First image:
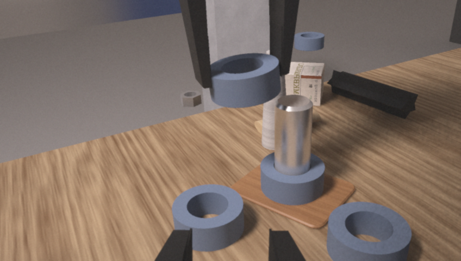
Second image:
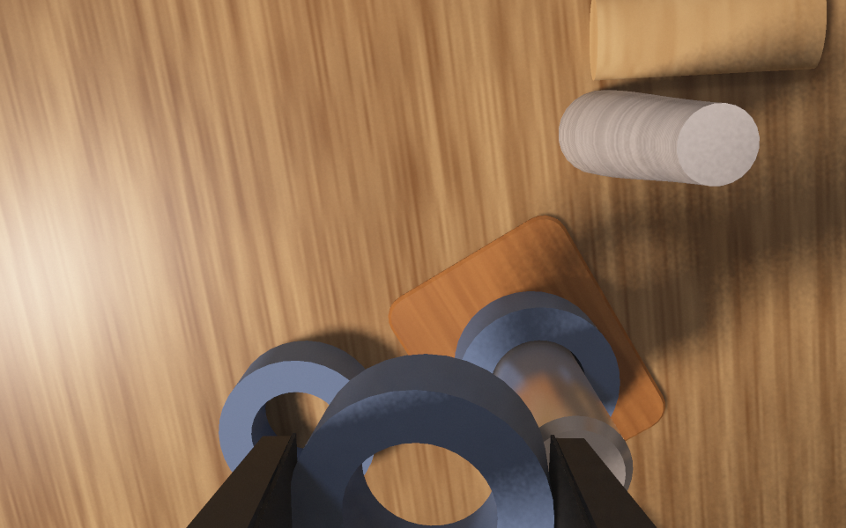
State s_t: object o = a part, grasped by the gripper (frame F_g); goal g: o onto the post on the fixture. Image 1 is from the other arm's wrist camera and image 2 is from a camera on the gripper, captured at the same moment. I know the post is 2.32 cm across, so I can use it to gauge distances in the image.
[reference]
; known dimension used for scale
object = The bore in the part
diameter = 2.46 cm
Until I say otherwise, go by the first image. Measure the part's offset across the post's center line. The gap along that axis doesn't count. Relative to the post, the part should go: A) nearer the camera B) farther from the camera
B
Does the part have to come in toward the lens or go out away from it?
out
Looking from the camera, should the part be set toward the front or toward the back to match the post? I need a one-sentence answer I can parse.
It should be set toward the back.
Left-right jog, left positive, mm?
-29 mm
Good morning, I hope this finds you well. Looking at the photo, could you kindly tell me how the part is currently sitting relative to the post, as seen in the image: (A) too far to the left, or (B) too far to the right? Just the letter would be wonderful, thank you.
A
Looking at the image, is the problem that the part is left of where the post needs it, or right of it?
It's left of it.
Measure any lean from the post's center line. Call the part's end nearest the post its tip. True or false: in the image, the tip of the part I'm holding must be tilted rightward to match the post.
False
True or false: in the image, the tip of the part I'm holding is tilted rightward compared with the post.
True
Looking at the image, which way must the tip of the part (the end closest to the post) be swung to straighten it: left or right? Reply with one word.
left
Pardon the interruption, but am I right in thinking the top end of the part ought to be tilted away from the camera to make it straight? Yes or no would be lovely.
Yes
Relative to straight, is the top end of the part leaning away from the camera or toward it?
It leans 2 degrees toward the camera.
